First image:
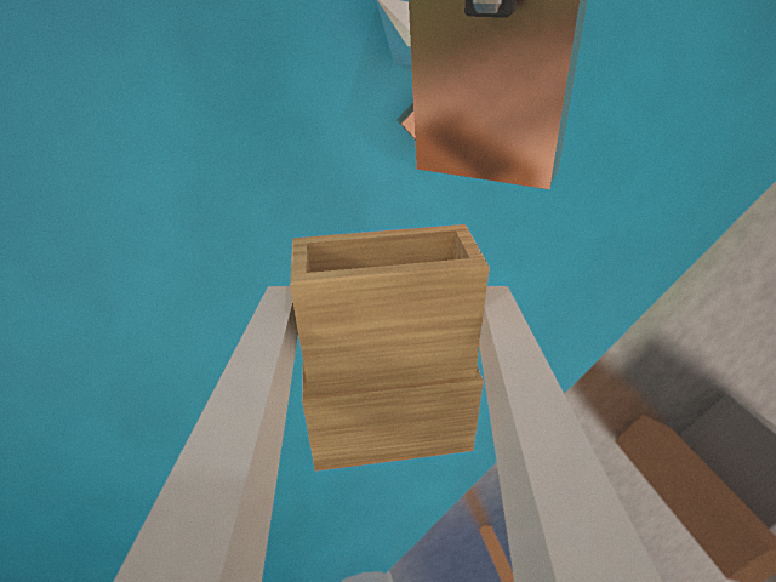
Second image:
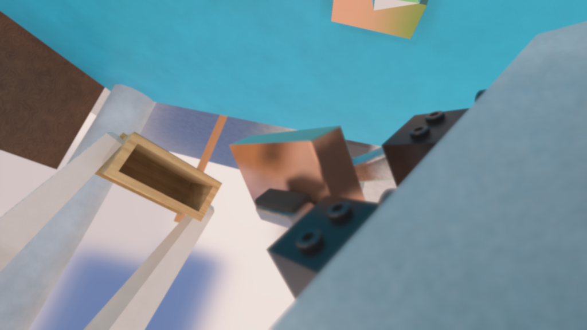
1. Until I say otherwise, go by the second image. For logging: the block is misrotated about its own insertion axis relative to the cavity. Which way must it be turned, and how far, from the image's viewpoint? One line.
counterclockwise 34 degrees
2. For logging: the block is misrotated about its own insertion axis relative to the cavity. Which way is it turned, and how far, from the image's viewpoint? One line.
clockwise 34 degrees
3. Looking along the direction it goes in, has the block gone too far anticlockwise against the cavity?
No
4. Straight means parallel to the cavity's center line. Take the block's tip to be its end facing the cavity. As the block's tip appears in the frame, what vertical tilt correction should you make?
Tip tilted down
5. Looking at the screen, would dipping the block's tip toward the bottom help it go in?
Yes
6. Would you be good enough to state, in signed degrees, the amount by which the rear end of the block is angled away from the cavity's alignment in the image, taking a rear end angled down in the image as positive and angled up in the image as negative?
+3°
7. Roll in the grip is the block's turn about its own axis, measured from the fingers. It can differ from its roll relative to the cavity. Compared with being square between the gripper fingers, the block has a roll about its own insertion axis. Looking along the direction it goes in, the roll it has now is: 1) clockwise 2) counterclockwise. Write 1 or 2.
1
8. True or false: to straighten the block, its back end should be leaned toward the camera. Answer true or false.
false
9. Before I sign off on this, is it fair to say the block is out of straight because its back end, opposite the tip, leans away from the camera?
No
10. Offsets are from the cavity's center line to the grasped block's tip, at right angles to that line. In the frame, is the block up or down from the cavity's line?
It's up from the line in the frame.
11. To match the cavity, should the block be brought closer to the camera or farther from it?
Closer
